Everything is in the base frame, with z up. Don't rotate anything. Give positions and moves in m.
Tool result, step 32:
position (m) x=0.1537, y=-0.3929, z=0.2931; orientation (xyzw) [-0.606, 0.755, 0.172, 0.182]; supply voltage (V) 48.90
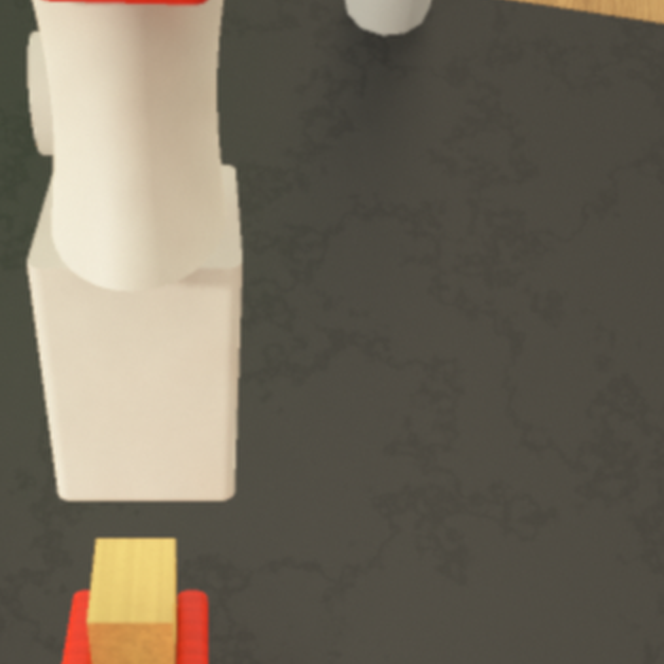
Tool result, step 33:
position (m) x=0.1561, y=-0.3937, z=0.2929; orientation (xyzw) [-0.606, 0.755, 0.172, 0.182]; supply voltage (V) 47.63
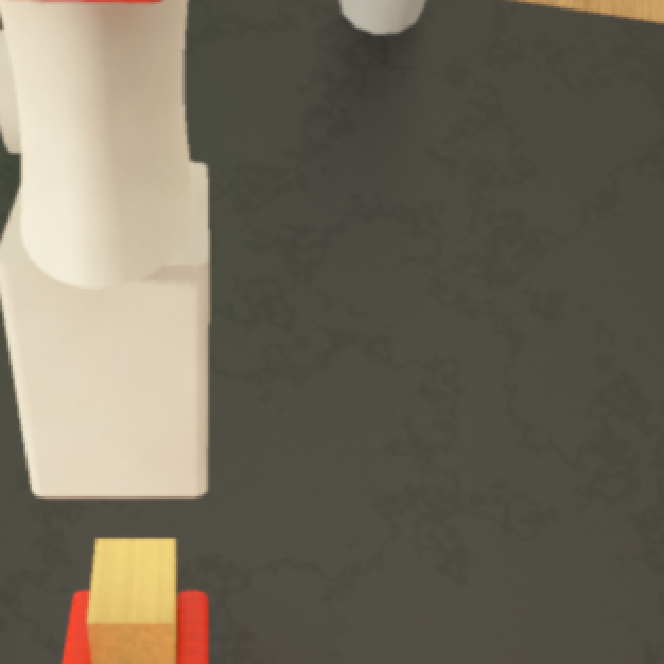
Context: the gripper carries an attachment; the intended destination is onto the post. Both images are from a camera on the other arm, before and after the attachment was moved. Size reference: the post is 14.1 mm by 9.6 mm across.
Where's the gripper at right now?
x=0.1561, y=-0.3937, z=0.2929

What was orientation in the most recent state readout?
[-0.606, 0.755, 0.172, 0.182]

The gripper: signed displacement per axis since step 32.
x=0.0024, y=-0.0008, z=-0.0002

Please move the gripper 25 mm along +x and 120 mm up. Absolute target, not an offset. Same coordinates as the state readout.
x=0.1811, y=-0.3937, z=0.4129
